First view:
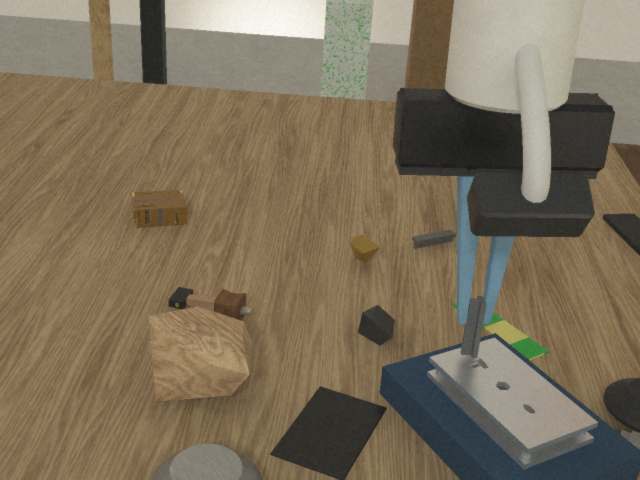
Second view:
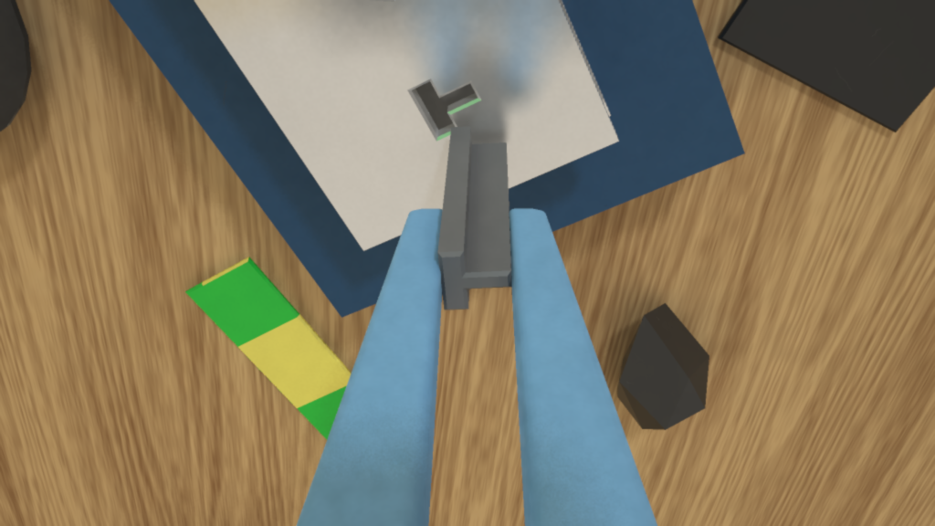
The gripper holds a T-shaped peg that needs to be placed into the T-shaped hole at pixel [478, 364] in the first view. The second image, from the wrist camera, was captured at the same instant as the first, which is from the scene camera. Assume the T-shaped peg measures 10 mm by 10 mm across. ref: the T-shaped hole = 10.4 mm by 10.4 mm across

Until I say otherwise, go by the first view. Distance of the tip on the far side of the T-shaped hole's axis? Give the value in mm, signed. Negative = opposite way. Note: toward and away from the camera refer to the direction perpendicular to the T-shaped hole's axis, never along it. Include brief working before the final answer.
The first view: tip at (468, 354), T-shaped hole at (478, 364)
The second view: tip at (480, 149), T-shaped hole at (449, 103)
Let g be the gap along the axis, d the offset away from the first view's camera, and s the offset to the right in the first view
s ≈ -7.9 mm
In the first view it looks 5.5 mm out along the axis: 0.82 g + 0.57 d = 5.5
In the second view it looks 7.7 mm out along the axis: 0.37 g + 0.92 d - 0.15 s = 7.7
Solving: g = 2.5 mm, d = 6.1 mm
Answer: 6.1
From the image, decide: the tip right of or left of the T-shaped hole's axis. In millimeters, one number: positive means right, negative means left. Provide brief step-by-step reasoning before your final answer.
Tip at (468, 354), T-shaped hole at (478, 364)
Gap along the axis ≈ 2.5 mm
Pushed straight in, it lands at (467, 357)
Its miss has a component of 11.9 px left
Scale that way ≈ 1.5 px/mm
Offset = 11.9 / 1.5 = 7.9 mm
Answer: -7.9
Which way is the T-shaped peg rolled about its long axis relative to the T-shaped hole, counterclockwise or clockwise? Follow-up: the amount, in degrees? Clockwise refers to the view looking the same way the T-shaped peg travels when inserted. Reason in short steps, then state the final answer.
Across its tip, its midline runs from (461, 354) to (474, 354)
Matched to the T-shaped hole, that would run from (462, 355) to (473, 352)
So it's rolled about 23° clockwise
Answer: clockwise, 23°
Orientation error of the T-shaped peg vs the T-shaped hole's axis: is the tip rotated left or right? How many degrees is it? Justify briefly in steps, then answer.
Tip at (468, 354)
30 mm back along its center line: (474, 317)
If it were straight, that would be at (474, 317)
The difference has a component of 0.0 px right
At about 1.53 px/mm, that's 0.0 / 1.53 = 0.0 mm
Its back end leans asin(0.0 / 30) = 0° that way
Answer: 0°
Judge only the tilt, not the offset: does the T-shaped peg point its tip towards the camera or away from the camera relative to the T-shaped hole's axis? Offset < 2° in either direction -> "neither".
neither
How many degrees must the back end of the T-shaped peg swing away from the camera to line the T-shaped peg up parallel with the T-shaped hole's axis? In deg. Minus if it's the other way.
0
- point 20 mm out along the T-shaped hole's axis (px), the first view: (482, 339)
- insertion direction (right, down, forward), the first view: [-0.06, 0.88, 0.47]
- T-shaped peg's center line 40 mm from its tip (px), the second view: (476, 267)
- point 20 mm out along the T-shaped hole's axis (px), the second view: (443, 149)
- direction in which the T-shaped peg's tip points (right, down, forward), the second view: [0.03, -0.55, 0.84]
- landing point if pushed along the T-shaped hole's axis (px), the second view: (480, 143)
